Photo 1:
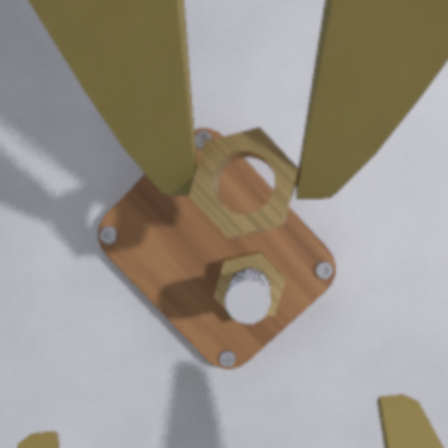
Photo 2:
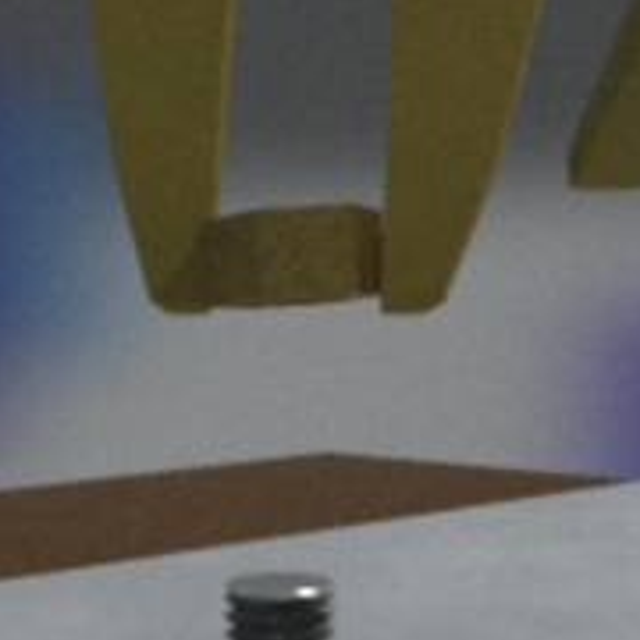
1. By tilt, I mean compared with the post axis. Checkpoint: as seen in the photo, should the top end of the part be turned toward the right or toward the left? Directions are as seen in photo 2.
right

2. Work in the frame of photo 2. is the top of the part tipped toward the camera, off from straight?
no

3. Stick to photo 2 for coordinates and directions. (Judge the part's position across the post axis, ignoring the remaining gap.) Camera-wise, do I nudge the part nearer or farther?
nearer

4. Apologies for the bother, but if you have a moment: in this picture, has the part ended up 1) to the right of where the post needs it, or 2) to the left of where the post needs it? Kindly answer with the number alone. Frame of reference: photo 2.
1

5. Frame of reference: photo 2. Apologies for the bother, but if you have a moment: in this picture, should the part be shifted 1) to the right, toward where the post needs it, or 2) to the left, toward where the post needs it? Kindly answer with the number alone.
2

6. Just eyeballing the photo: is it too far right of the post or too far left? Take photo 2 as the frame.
It's too far right.
